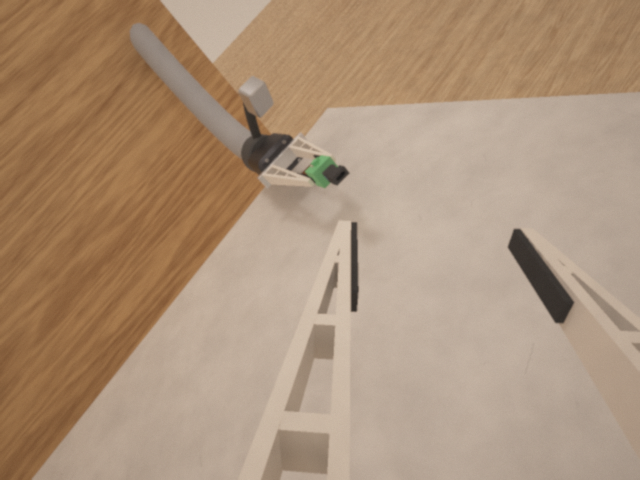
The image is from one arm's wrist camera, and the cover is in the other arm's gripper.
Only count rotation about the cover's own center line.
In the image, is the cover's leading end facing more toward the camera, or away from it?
toward

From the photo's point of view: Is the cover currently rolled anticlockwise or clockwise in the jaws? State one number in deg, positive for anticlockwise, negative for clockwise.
-1.3
